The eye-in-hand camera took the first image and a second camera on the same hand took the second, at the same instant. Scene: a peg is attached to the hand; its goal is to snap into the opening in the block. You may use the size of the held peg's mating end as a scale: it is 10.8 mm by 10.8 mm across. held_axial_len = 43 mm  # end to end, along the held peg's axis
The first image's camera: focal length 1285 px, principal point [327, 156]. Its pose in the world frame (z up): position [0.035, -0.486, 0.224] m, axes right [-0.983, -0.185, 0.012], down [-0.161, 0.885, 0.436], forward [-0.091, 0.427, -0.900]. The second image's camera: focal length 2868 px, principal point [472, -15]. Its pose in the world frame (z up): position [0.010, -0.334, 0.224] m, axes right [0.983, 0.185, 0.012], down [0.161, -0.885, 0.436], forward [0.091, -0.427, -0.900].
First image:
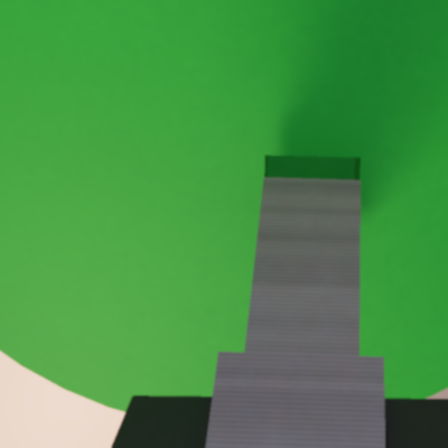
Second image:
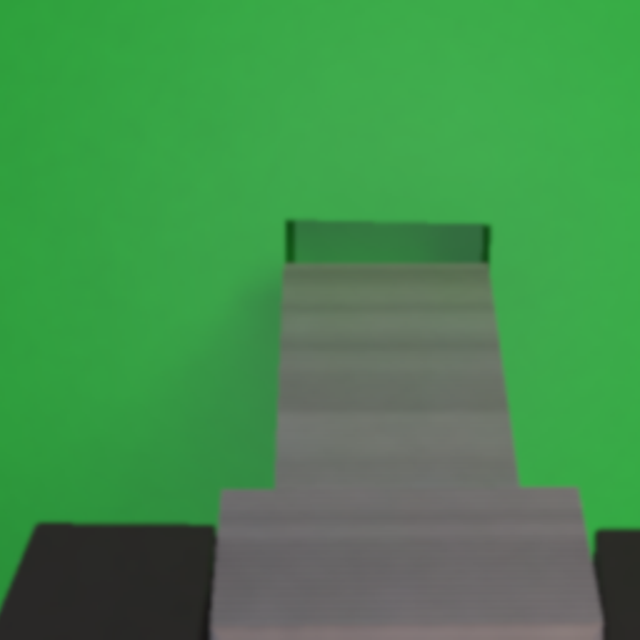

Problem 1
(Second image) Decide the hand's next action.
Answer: Tilt the peg's tail end 9° further from the camera, pivoting on its leading end. Then slide it straight in.
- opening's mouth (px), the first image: [311, 198]
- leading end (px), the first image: [311, 217]
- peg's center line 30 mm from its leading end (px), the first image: [300, 410]
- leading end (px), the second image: [385, 358]
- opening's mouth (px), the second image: [386, 309]
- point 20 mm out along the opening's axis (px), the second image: [380, 532]
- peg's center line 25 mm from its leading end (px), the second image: [395, 588]
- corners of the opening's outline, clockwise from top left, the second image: [285, 219], [491, 224], [484, 397], [284, 392]
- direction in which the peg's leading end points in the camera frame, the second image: [-0.05, -0.29, 0.96]
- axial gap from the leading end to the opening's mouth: 4.6 mm
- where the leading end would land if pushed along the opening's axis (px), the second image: [386, 311]
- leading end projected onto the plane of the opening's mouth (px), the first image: [311, 198]
